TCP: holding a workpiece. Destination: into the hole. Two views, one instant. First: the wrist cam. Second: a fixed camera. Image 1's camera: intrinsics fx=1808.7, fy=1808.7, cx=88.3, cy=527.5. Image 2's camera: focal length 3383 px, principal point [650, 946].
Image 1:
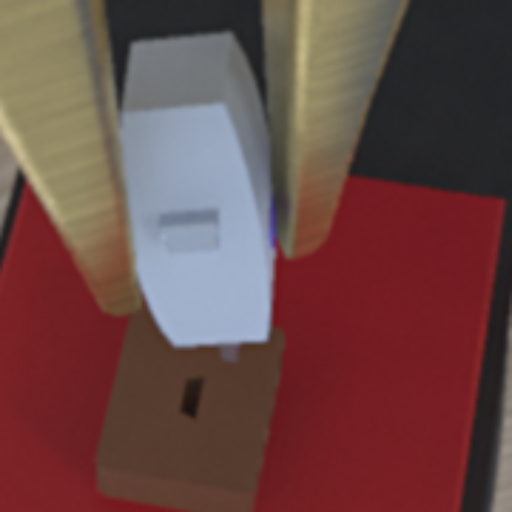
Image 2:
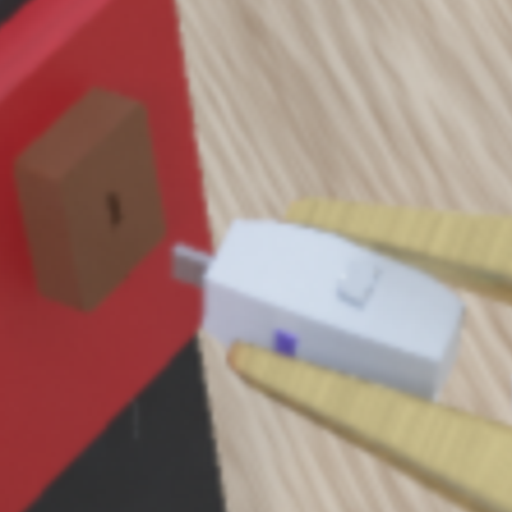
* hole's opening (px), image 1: [191, 396]
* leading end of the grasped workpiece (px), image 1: [231, 346]
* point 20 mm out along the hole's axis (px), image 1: [194, 284]
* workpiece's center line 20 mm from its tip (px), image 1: [197, 177]
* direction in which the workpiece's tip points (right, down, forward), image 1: [0.20, 0.63, 0.75]
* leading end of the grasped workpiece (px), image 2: [174, 259]
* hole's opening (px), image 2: [114, 209]
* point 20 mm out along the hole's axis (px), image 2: [271, 267]
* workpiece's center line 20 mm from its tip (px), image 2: [352, 323]
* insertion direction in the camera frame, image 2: [-0.87, -0.38, 0.32]
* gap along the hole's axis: 10.2 mm
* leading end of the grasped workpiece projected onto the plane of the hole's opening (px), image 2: [95, 229]
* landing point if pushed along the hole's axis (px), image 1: [228, 400]

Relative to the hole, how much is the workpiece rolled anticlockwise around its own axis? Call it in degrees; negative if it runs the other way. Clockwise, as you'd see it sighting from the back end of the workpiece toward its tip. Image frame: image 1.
+8

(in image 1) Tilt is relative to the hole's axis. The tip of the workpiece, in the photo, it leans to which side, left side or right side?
right

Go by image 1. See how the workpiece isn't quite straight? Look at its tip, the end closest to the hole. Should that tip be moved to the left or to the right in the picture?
Left

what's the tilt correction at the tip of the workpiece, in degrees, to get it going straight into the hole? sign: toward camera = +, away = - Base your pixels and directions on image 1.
-14°

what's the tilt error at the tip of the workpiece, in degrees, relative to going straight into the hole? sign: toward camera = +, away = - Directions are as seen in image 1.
+14°

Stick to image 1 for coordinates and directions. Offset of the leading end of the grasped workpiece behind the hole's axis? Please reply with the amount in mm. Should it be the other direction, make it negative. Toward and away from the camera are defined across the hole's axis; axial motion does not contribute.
-0.3
